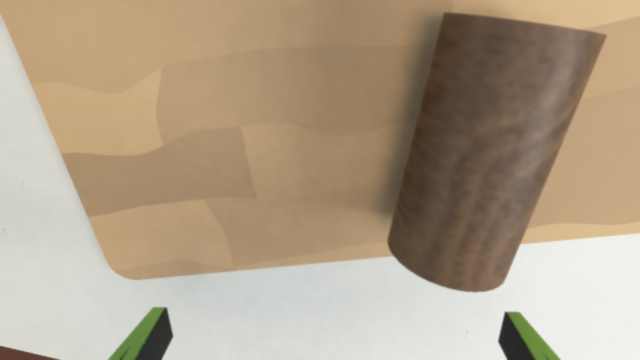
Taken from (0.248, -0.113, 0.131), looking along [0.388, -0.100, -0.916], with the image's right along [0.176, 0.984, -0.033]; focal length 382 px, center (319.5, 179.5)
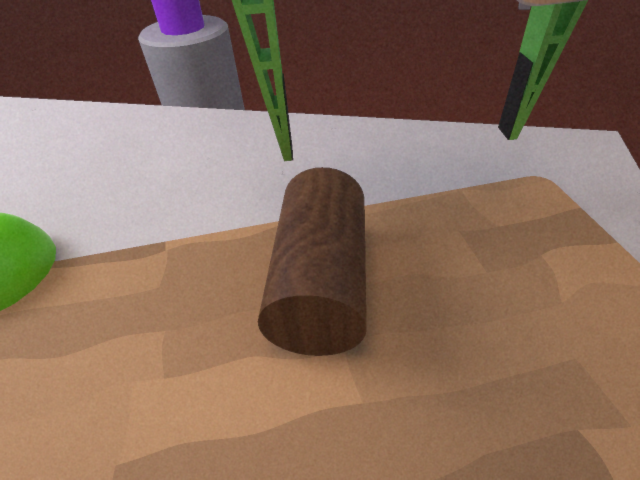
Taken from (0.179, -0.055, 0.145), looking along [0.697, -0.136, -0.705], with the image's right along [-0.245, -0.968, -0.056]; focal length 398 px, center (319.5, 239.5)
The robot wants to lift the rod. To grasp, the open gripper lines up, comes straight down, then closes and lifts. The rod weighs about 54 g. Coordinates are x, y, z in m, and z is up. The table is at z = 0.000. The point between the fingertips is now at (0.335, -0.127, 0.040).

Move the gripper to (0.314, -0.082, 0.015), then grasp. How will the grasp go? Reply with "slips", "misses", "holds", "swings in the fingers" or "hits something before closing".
holds
